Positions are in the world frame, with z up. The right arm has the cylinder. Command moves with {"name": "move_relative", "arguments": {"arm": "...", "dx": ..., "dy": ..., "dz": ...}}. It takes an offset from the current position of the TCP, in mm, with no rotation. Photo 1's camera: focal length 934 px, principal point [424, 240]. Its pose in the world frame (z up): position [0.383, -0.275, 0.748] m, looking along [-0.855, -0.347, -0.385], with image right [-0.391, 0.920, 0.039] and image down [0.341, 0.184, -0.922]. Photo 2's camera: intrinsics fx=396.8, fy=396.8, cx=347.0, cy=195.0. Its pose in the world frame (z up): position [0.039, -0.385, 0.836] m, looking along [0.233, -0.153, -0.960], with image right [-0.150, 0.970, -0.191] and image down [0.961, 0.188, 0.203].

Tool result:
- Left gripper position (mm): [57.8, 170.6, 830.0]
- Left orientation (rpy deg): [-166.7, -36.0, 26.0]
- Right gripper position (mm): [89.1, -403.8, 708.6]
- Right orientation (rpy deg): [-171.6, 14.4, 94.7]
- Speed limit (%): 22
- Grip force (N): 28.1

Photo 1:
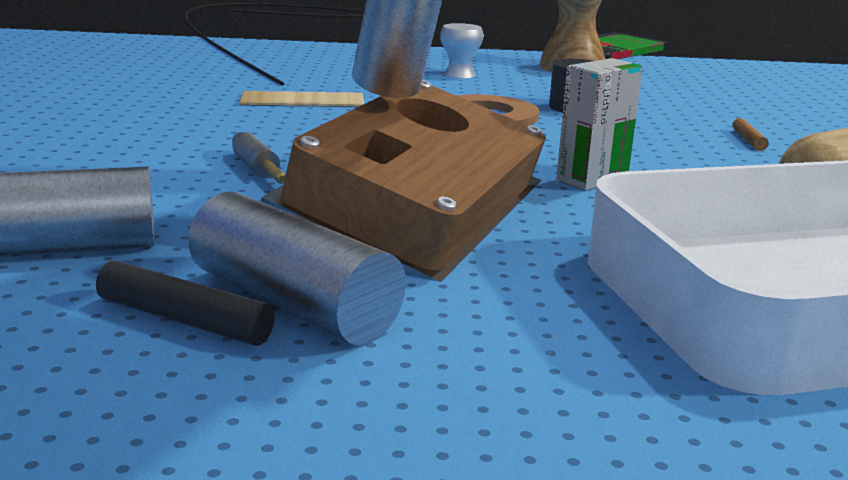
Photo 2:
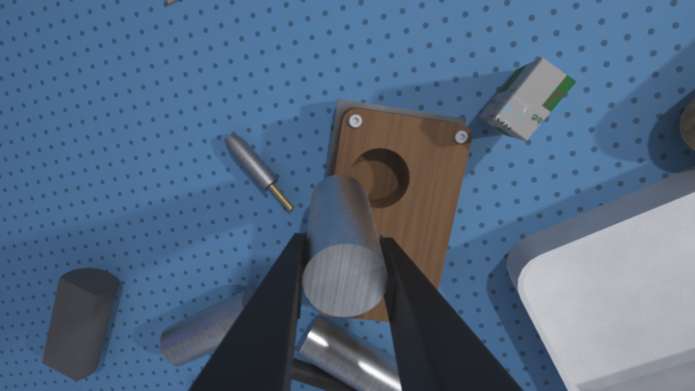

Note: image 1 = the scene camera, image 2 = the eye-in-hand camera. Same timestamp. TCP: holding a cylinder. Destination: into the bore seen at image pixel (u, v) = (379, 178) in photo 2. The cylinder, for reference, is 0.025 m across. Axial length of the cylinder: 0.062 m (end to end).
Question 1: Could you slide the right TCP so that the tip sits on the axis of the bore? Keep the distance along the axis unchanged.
{"name": "move_relative", "arguments": {"arm": "right", "dx": -10.8, "dy": 16.5, "dz": -4.3}}

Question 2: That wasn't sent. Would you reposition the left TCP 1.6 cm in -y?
{"name": "move_relative", "arguments": {"arm": "left", "dx": 0.0, "dy": -16.0, "dz": 0.0}}
